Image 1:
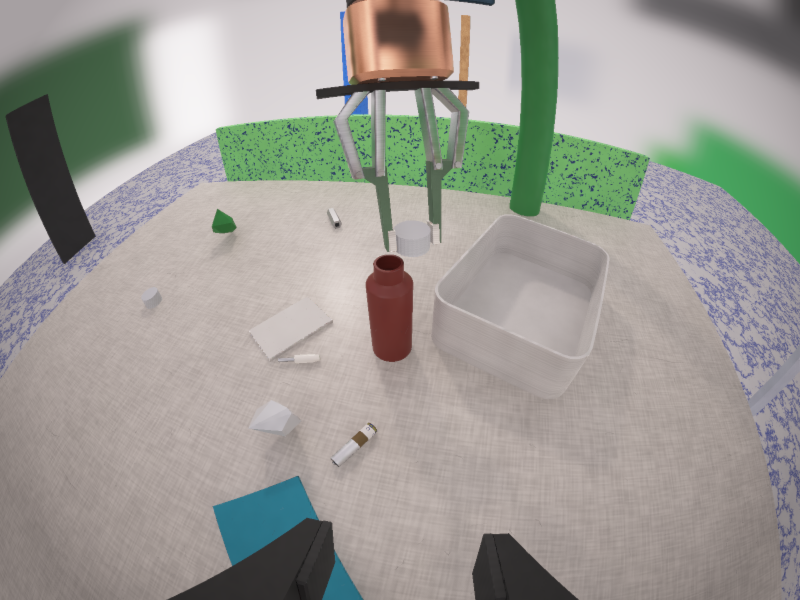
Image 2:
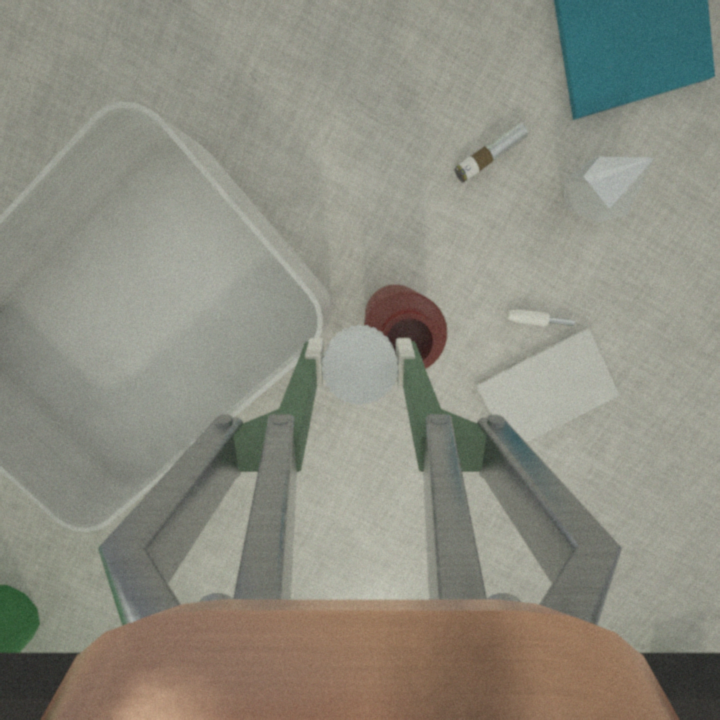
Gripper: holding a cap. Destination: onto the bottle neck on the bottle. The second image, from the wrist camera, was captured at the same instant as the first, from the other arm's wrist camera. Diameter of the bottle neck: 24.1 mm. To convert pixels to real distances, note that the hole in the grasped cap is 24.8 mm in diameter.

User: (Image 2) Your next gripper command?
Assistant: Move the cap 21 mm to the right and 6 mm toward the top of the picture. Then push it straight on.
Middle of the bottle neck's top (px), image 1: (388, 262)
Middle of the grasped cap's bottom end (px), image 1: (412, 246)
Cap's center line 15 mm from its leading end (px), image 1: (412, 230)
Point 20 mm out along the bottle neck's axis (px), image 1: (387, 241)
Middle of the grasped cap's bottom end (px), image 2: (360, 359)
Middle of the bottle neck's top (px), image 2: (409, 341)
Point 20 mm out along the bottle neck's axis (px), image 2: (414, 351)
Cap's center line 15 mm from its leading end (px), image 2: (360, 367)
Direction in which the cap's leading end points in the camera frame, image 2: [0.00, -0.20, 0.98]
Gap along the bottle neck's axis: 8 mm
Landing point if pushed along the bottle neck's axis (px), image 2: (360, 355)
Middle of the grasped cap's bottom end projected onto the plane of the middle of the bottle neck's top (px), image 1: (411, 254)
